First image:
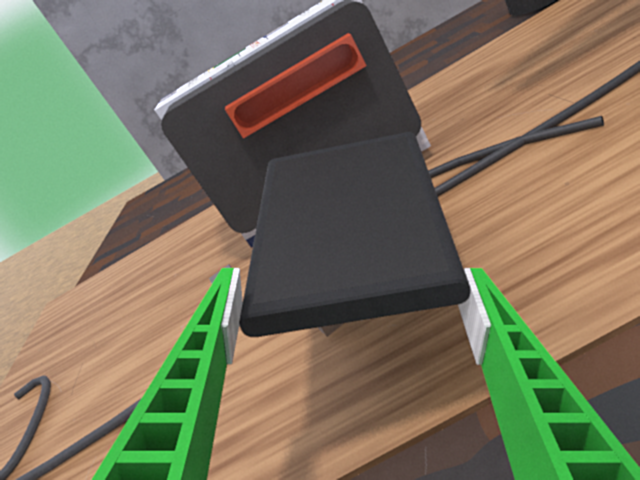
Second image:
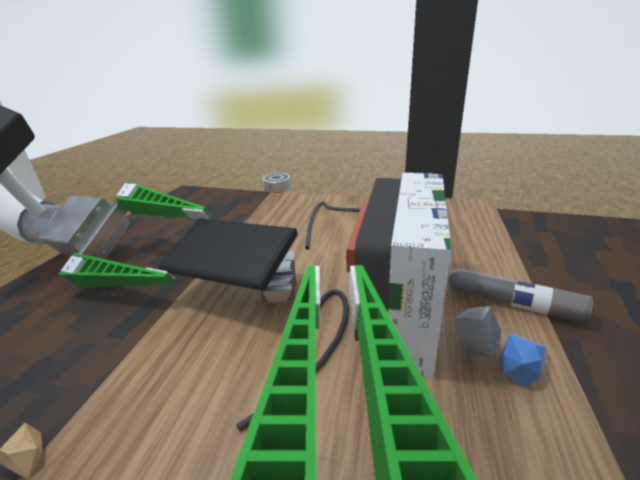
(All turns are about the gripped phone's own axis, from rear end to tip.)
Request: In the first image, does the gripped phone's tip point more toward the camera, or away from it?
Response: away

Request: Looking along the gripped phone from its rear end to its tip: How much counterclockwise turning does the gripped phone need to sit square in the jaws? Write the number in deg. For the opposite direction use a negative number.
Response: -12

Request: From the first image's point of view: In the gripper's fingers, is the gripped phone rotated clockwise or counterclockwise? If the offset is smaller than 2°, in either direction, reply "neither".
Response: counterclockwise
